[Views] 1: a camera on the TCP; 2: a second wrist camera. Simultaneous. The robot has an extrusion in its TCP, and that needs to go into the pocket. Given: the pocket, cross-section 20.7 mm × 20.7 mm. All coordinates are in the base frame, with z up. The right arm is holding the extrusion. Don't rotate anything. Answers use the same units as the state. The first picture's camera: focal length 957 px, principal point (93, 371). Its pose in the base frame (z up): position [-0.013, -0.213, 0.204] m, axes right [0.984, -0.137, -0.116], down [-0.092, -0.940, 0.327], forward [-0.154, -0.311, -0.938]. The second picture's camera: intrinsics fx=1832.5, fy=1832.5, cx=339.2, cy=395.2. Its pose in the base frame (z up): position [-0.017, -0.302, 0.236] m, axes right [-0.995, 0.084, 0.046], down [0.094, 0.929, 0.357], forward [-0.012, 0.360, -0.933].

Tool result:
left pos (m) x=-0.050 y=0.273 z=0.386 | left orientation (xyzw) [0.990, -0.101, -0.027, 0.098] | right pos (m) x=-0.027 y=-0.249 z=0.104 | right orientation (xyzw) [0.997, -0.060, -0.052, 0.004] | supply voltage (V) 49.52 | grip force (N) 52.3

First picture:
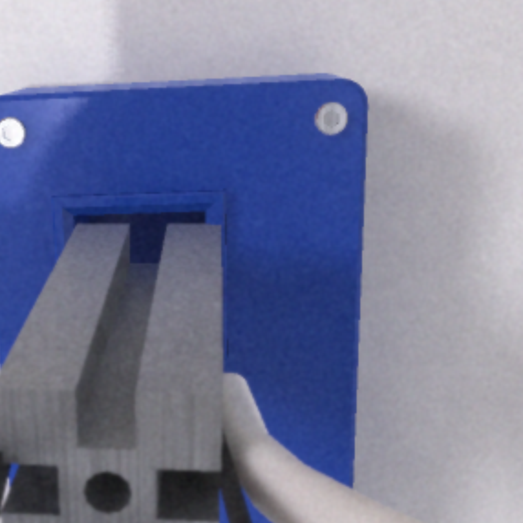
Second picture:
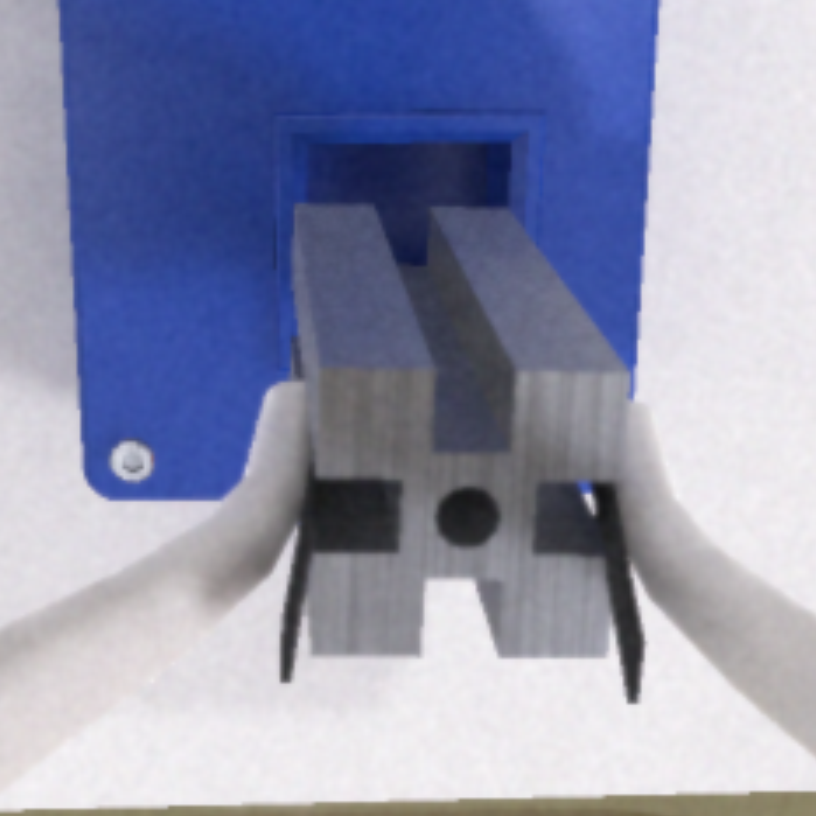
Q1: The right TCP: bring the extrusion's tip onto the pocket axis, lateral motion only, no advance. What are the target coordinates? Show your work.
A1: Now at x=-0.027 y=-0.249 z=0.104
Move by x=-0.002 y=-0.002 z=0.000
x: -0.027 - 0.002 = -0.029
y: -0.249 - 0.002 = -0.251
z: 0.104 + 0.000 = 0.104
So: x=-0.029 y=-0.251 z=0.104

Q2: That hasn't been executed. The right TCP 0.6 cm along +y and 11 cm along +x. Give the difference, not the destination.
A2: x=0.110 y=0.006 z=0.000
